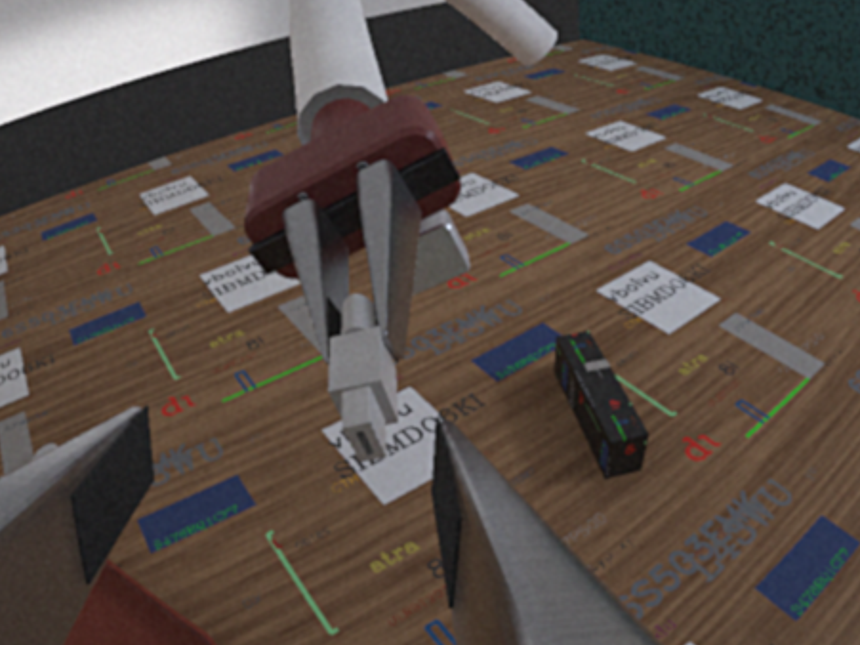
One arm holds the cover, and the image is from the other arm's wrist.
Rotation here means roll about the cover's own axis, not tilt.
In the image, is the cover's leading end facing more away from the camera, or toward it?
Toward
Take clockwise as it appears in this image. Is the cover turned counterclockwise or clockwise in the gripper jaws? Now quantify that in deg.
12° clockwise
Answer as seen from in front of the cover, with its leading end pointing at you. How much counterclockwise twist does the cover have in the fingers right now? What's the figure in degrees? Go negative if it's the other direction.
-12
